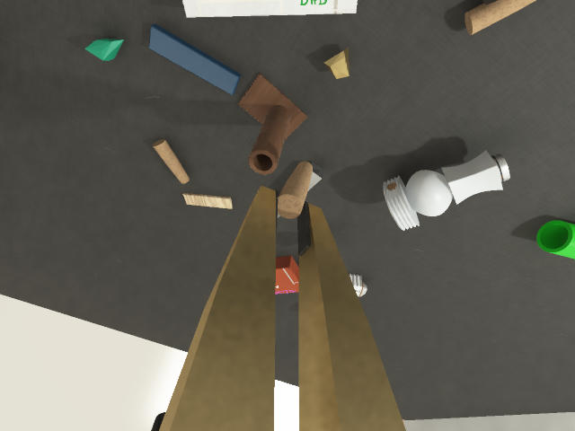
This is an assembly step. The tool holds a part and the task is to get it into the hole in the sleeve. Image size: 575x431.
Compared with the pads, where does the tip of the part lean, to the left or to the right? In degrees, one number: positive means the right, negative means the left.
16.9
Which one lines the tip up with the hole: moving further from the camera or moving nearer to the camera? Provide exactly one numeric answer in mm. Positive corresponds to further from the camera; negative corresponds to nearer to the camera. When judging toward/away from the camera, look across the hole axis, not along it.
10.9
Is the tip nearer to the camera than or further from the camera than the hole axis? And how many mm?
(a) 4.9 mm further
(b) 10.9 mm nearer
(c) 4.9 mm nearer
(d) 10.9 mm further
b
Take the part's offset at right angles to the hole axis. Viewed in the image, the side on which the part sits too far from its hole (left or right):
Right
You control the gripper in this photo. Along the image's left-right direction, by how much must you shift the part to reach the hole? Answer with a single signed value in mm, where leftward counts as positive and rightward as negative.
+26.1 mm
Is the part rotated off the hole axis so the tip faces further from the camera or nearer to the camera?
Further
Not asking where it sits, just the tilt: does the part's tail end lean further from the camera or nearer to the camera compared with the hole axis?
Nearer
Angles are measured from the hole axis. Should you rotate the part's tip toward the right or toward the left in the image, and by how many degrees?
Toward the left, 7.8°
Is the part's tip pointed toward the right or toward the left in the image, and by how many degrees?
Toward the right, 7.8°
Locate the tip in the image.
(304, 168)
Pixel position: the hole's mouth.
(262, 162)
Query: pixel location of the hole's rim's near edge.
(264, 154)
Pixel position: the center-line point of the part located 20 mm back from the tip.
(298, 183)
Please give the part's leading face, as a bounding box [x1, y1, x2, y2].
[297, 161, 312, 176]
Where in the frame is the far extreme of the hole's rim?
(261, 170)
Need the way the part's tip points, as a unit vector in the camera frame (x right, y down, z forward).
[0.22, -0.52, 0.82]
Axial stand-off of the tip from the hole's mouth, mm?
9.9 mm
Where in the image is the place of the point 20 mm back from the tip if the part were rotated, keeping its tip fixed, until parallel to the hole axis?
(301, 190)
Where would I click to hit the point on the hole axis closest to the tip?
(259, 171)
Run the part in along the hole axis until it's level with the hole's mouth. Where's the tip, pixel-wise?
(306, 159)
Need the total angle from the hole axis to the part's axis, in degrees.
13.7
